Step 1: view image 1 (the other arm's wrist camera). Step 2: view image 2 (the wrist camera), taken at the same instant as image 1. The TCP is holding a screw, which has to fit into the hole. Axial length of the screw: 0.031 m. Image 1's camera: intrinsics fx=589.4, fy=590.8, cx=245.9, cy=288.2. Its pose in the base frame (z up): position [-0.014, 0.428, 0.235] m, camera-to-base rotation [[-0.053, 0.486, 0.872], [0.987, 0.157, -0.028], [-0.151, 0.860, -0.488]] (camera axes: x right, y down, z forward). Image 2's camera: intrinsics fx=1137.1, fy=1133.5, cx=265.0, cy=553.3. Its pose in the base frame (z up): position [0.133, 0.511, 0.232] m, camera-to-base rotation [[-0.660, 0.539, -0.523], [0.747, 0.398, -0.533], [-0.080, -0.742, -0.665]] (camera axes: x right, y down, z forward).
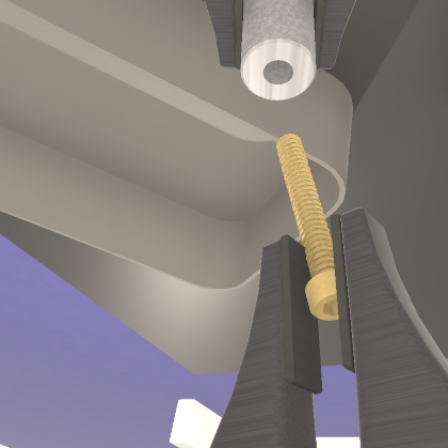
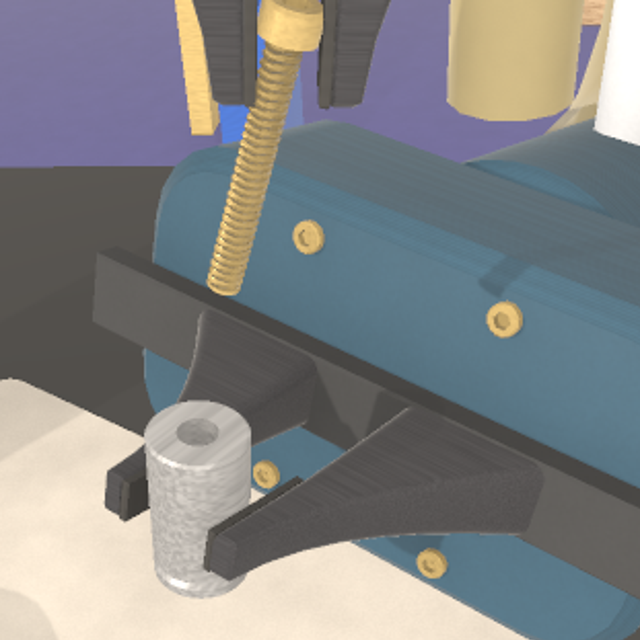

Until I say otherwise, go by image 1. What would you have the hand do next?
Tilt the screw's back end 10° to the left and 8° away from the viewer, pivoting on its tip. Shift the screw 1.6 mm to the left and 3.4 mm away from the viewer. Then slide it straight in.
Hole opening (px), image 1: (278, 72)
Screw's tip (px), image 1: (288, 143)
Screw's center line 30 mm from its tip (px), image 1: (333, 298)
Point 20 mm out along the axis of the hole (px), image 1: (278, 160)
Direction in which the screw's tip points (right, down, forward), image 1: [-0.14, -0.78, 0.61]
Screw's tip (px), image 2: (223, 286)
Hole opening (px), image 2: (197, 432)
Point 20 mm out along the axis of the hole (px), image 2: (193, 293)
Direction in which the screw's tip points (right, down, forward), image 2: [-0.24, 0.68, 0.69]
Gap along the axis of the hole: 19.7 mm
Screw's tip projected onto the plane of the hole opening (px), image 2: (224, 423)
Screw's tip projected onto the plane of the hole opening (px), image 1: (287, 56)
